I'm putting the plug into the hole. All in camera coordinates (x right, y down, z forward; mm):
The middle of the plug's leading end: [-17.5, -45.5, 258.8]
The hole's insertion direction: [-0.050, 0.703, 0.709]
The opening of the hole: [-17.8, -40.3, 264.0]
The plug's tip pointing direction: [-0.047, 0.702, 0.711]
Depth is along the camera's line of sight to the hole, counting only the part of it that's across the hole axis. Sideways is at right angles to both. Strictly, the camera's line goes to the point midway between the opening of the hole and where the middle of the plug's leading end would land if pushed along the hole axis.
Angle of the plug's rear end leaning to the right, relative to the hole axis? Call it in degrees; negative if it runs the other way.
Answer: -0.2

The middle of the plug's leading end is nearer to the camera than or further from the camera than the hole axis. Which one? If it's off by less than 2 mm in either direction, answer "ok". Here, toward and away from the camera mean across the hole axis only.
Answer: ok

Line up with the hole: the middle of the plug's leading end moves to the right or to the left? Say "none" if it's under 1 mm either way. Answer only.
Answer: none
